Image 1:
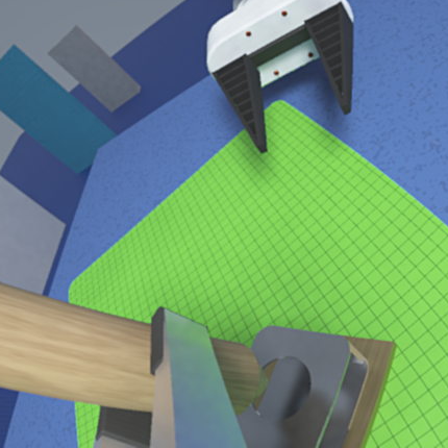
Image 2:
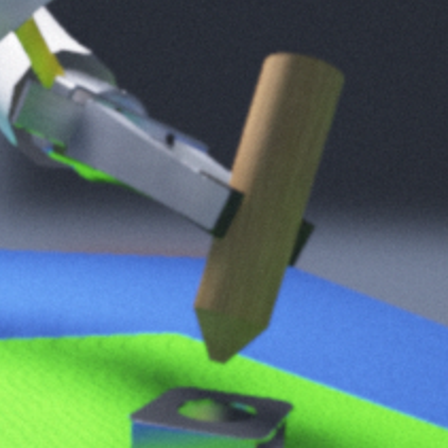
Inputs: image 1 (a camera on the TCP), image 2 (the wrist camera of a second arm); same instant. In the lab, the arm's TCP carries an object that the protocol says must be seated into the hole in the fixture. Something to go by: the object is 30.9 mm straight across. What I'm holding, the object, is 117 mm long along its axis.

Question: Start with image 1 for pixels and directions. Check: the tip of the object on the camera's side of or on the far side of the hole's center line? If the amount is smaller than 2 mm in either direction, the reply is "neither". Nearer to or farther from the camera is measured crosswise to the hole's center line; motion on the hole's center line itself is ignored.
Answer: Camera's side
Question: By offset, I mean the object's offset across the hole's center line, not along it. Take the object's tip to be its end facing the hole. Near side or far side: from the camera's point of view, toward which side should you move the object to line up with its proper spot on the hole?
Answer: Far side
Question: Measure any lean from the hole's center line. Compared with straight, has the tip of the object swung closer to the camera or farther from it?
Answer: closer
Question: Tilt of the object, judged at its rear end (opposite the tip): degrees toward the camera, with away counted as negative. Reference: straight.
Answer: -7°
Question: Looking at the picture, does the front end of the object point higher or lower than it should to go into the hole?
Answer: higher
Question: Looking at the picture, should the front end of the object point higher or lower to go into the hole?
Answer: lower
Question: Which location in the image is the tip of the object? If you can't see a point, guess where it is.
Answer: (262, 383)
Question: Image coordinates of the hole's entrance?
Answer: (280, 388)
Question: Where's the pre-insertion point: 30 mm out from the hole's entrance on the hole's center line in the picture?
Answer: (247, 369)
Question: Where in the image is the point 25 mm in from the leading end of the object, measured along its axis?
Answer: (218, 378)
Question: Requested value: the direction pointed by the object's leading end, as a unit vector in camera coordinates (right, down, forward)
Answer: [0.84, 0.34, 0.42]
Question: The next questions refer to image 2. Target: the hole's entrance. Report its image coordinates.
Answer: (217, 410)
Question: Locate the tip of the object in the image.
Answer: (216, 362)
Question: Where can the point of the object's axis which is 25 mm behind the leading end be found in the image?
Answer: (235, 301)
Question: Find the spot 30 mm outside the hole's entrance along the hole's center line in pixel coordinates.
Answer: (222, 335)
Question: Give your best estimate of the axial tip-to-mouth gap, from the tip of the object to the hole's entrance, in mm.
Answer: 19
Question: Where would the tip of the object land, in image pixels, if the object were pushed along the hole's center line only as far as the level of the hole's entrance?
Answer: (213, 408)
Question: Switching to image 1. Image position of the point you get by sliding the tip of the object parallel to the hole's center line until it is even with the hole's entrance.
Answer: (282, 393)
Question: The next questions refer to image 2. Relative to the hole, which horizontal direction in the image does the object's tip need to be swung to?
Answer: Right
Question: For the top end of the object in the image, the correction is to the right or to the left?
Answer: left
